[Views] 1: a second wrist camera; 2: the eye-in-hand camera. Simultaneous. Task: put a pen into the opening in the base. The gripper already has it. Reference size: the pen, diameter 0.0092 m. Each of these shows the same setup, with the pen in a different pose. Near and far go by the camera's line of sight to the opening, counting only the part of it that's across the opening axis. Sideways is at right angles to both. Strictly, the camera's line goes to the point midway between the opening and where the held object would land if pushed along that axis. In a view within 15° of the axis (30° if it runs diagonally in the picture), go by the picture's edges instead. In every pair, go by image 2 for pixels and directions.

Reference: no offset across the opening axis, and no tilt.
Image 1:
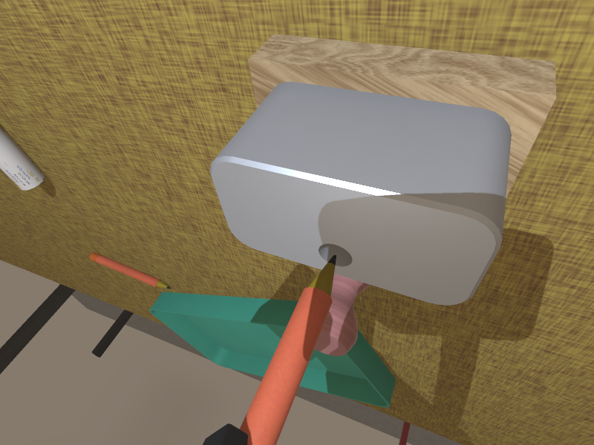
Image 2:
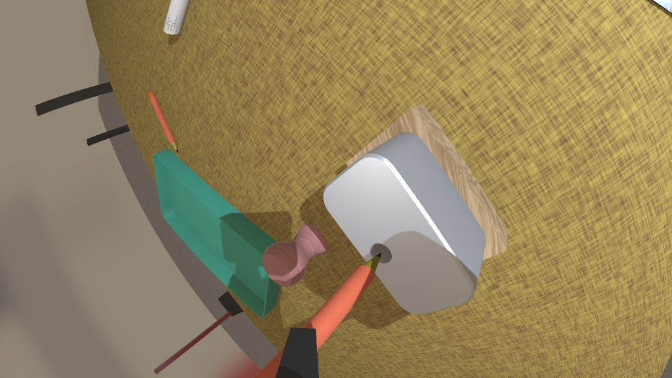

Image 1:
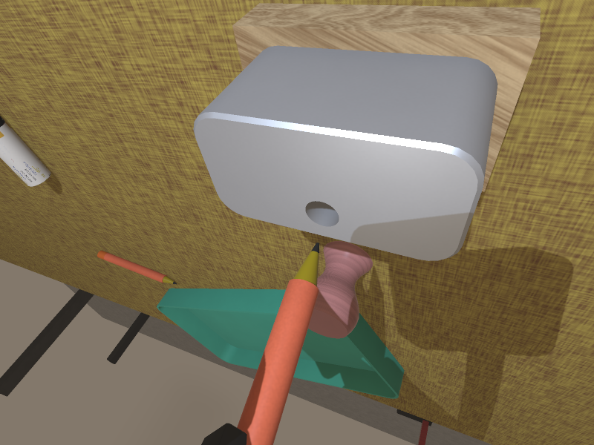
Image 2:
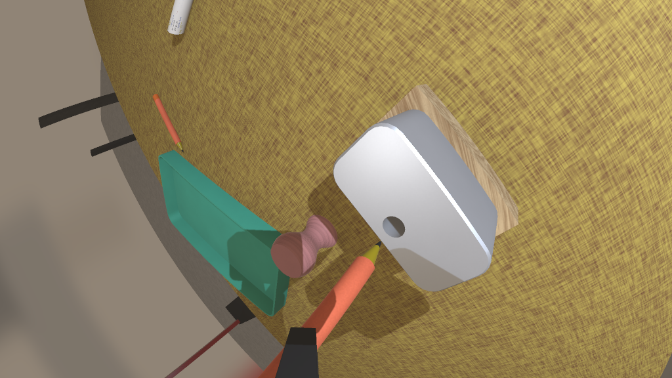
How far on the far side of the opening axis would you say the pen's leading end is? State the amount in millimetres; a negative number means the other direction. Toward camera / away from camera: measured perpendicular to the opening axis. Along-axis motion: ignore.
+5.3
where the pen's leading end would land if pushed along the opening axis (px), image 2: (387, 233)
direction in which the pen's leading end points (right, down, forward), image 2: [0.53, -0.48, 0.70]

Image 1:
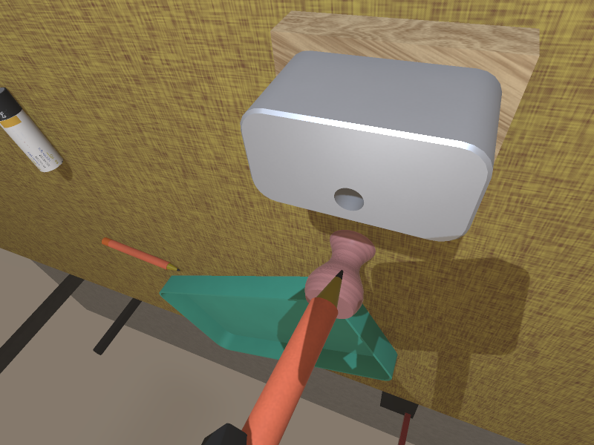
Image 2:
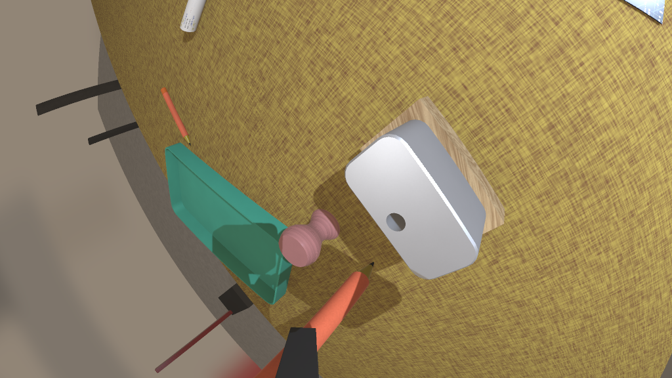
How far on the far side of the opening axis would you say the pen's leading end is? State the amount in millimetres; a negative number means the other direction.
+7.9
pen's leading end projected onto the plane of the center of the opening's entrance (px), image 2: (394, 235)
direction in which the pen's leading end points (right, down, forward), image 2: [0.49, -0.29, 0.82]

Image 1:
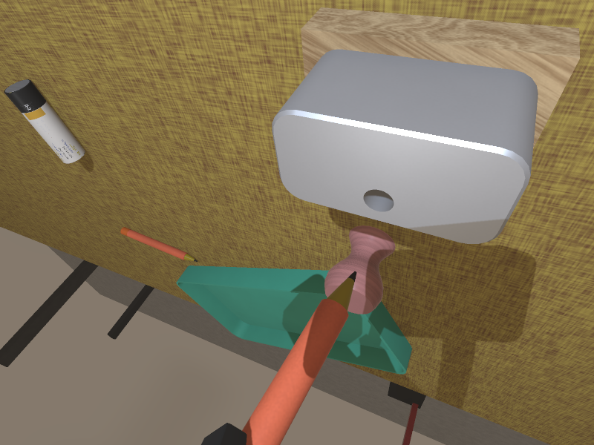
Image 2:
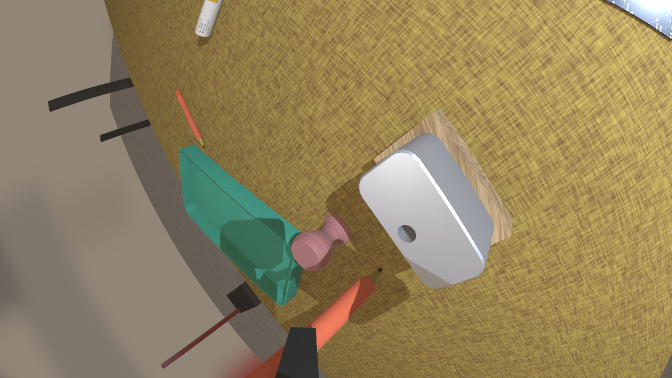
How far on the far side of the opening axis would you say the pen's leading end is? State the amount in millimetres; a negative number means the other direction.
+2.3
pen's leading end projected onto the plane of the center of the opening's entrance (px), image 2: (405, 237)
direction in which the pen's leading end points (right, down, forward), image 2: [0.56, -0.24, 0.79]
